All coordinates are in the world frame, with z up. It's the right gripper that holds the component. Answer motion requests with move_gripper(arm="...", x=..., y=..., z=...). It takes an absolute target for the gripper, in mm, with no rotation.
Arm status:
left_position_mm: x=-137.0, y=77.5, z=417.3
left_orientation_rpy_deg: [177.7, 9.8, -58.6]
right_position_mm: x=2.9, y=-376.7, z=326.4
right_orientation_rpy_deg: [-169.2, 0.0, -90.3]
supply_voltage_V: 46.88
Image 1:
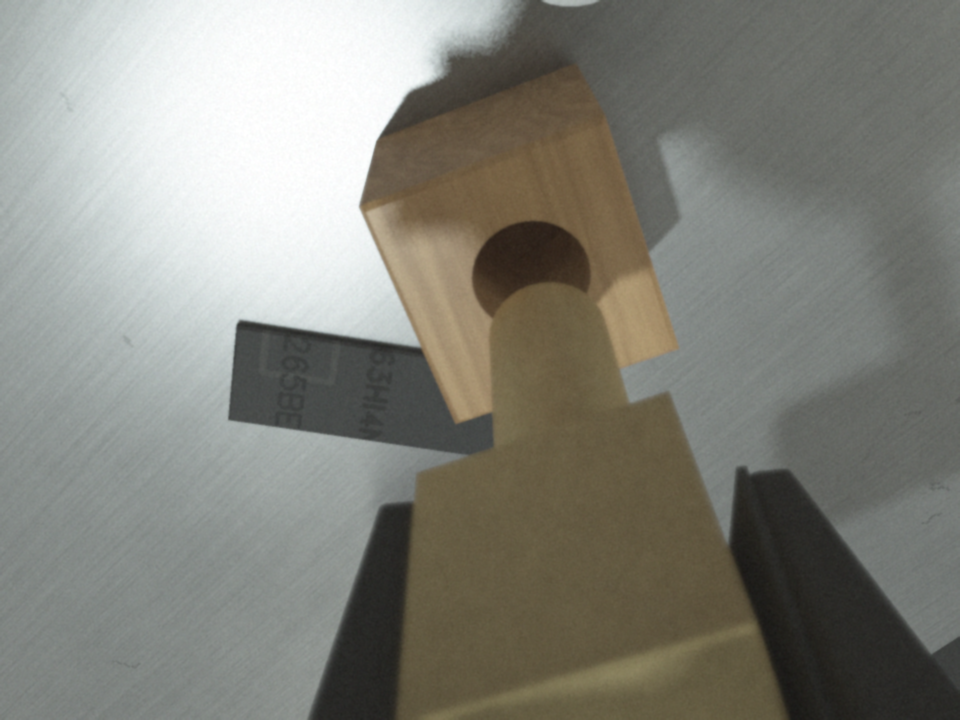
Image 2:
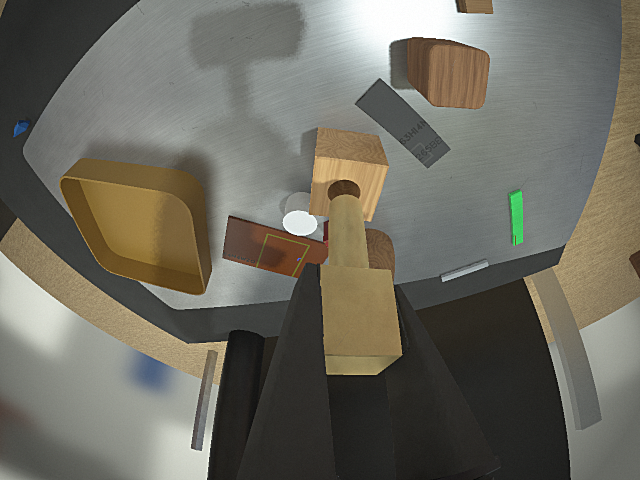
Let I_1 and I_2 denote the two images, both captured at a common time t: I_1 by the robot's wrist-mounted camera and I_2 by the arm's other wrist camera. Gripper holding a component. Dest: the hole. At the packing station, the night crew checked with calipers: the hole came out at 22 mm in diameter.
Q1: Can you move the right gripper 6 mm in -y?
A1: move_gripper(arm="right", x=2.9, y=-382.7, z=326.4)
